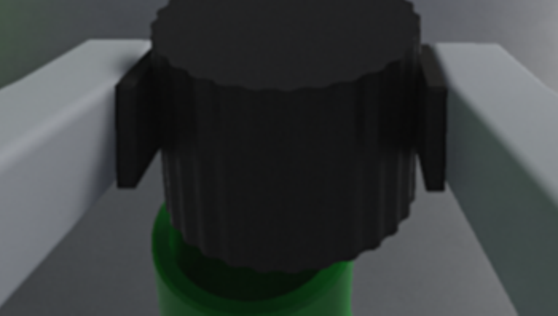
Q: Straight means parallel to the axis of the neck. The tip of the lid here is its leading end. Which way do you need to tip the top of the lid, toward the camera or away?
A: toward
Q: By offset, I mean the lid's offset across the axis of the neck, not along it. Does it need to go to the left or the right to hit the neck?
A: left
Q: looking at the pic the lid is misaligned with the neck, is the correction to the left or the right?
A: to the left
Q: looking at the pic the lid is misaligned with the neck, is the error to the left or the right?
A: to the right
